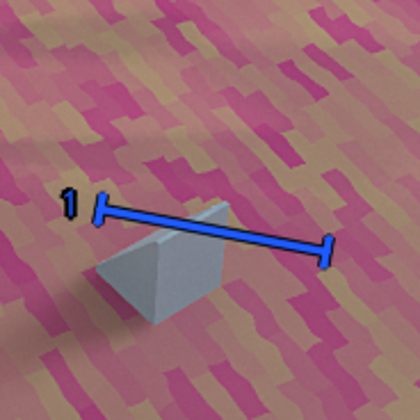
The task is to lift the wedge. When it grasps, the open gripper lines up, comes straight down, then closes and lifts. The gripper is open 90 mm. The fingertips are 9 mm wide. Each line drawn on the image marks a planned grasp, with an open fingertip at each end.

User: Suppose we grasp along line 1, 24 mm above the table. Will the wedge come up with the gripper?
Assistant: No
